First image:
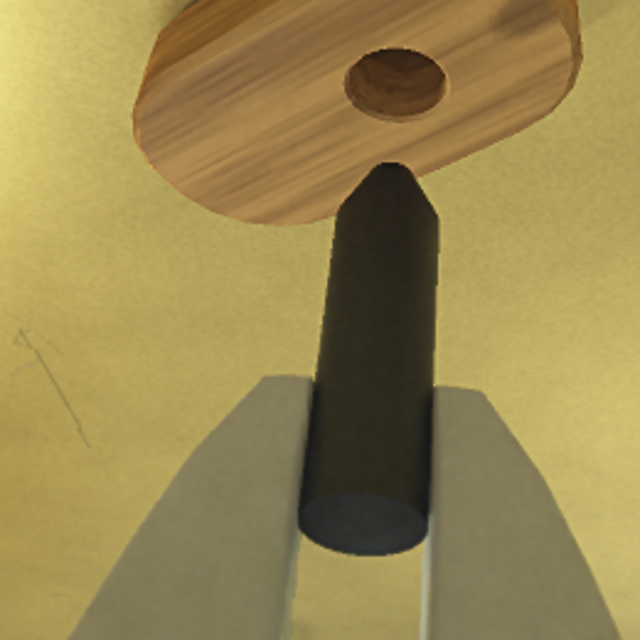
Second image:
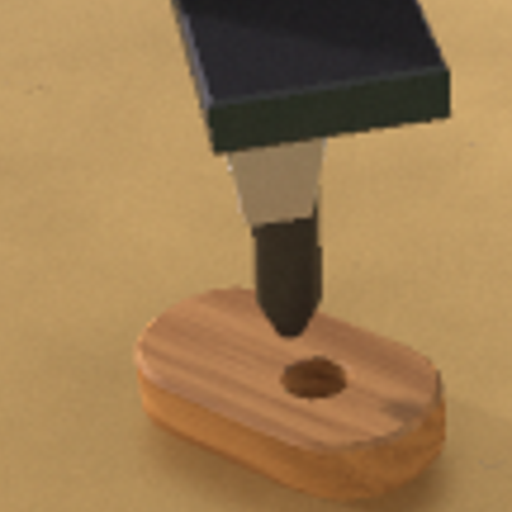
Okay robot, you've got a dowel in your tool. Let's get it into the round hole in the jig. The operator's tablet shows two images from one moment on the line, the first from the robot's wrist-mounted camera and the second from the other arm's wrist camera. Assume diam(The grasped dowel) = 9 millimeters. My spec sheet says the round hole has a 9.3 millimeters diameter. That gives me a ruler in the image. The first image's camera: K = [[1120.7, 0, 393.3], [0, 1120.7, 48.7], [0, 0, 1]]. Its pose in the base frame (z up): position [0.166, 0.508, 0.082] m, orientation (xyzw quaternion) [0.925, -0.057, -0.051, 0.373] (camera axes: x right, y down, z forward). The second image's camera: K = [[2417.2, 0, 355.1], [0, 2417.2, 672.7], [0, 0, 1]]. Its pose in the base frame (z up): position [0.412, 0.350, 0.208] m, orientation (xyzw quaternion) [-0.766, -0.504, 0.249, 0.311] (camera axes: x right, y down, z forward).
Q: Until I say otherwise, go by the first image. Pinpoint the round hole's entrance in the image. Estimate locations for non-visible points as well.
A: (397, 86)

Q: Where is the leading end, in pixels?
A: (391, 176)

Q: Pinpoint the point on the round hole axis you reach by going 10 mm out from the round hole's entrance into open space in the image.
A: (391, 168)

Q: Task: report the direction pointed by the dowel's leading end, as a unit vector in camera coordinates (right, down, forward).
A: [0.06, -0.65, 0.75]

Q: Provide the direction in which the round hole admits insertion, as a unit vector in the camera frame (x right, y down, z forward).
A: [0.05, -0.70, 0.72]

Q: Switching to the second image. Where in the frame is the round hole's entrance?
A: (316, 377)

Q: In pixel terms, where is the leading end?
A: (290, 330)

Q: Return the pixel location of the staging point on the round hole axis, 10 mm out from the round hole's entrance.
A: (310, 317)

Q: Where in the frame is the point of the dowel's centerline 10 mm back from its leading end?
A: (287, 267)

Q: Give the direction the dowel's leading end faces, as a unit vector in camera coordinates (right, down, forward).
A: [0.01, 0.74, 0.67]

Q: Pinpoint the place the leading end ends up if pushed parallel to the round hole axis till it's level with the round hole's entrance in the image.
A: (295, 381)

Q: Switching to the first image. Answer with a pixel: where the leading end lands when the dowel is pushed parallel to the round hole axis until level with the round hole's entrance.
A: (396, 107)

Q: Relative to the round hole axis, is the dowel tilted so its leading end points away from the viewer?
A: yes

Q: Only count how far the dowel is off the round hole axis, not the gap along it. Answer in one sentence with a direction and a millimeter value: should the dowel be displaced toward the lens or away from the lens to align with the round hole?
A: It should be displaced 2.9 mm toward the lens.

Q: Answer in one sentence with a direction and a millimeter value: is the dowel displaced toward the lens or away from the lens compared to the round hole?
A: It is displaced 2.9 mm away from the lens.
